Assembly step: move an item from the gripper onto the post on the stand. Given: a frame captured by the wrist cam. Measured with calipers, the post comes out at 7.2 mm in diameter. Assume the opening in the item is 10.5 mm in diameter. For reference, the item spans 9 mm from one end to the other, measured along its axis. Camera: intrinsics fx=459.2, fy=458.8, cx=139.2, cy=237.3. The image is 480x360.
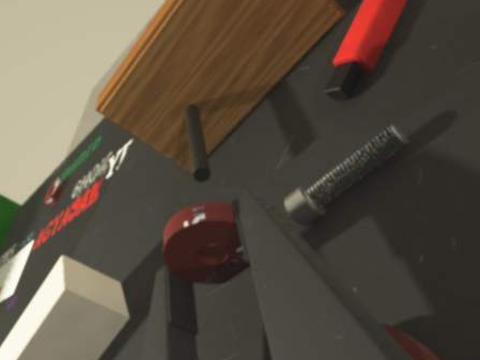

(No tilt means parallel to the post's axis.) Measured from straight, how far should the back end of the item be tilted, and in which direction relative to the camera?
5°, toward the camera
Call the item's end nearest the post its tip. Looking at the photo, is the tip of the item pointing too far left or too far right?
It's pointing too far right.
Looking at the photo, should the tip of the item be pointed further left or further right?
It should be pointed further left.
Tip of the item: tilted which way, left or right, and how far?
4° to the right
